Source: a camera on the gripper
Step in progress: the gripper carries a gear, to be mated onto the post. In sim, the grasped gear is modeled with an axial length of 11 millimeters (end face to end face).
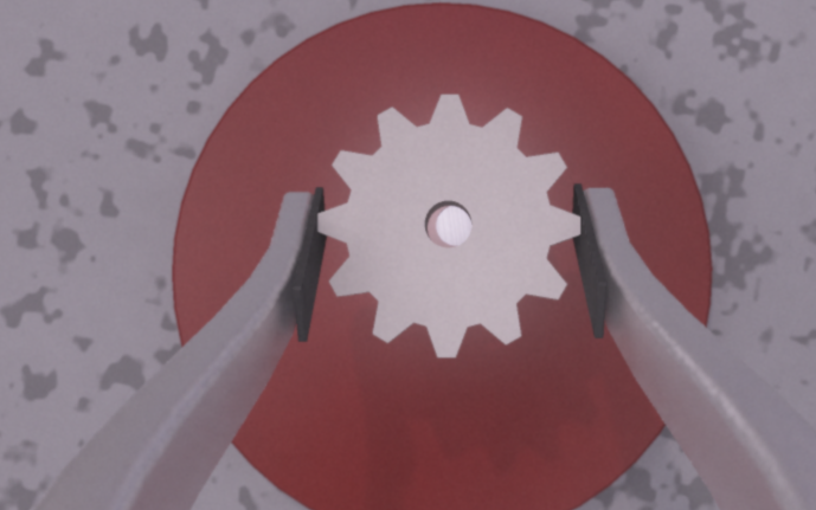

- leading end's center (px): (449,228)
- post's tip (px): (456,225)
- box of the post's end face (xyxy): [436, 205, 476, 245]
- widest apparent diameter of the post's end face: 40 px
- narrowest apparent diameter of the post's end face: 40 px
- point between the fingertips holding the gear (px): (448,209)
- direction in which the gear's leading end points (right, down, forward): [0.03, 0.12, 0.99]

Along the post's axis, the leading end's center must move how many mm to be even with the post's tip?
Unclear when looking along the axis: probably 0 to 17 mm. A look from the side would help.
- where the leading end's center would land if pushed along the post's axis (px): (449,227)
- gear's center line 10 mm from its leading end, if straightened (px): (450,229)

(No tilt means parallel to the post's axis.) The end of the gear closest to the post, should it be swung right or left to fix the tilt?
It should be swung left.

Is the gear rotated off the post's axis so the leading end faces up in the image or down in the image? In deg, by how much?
4° down

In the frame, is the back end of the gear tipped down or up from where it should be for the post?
up

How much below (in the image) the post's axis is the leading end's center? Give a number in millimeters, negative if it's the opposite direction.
0

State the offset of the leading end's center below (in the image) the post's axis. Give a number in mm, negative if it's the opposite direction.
0
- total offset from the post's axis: 1 mm
